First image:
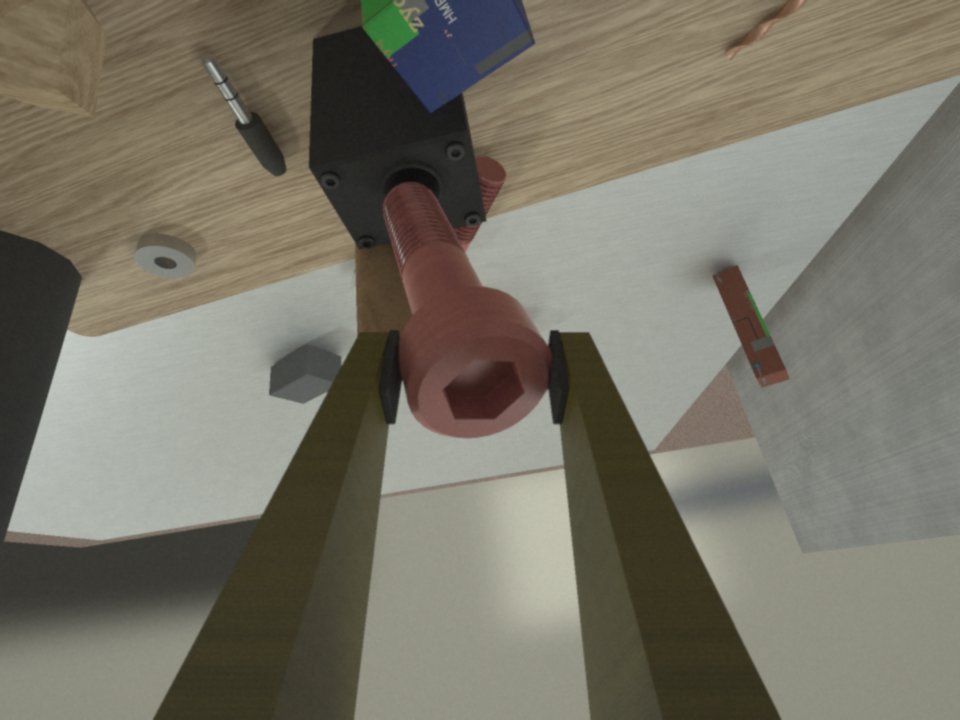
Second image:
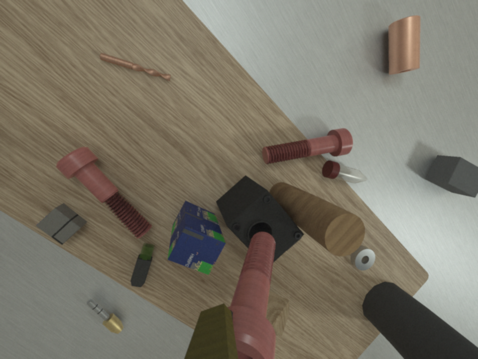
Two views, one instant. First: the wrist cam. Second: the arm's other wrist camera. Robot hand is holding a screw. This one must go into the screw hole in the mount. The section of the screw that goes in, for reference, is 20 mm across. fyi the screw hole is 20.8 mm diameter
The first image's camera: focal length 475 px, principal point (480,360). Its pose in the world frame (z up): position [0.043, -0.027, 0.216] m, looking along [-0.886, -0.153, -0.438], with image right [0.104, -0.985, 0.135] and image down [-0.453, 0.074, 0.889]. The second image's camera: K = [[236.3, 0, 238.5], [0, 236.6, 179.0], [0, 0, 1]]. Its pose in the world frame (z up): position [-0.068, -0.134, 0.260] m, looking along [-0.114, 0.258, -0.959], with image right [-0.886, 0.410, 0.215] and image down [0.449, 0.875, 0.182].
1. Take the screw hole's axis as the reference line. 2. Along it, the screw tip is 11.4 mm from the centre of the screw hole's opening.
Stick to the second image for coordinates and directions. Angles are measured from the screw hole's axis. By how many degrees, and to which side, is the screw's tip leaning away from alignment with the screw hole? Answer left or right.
25 degrees, right
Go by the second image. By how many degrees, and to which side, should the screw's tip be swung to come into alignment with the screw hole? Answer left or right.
25 degrees, left
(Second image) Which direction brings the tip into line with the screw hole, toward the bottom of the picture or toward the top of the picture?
up
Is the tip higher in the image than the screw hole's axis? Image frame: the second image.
no
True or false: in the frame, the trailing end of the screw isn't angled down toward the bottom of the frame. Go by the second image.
False
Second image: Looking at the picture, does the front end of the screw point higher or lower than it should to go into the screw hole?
higher
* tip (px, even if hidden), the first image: (410,208)
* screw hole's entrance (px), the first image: (412,190)
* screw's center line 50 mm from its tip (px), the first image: (437,275)
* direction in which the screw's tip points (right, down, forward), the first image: [-0.26, -0.61, 0.75]
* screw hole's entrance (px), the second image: (260,233)
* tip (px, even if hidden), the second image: (263,242)
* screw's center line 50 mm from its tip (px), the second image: (253,284)
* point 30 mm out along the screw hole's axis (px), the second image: (273,250)
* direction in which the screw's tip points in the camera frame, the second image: [0.21, -0.26, 0.94]
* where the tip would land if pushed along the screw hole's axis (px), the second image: (259,236)
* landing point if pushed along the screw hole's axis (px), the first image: (408,185)
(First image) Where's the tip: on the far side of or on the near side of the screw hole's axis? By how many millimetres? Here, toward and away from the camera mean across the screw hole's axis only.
near side, 2.3 mm
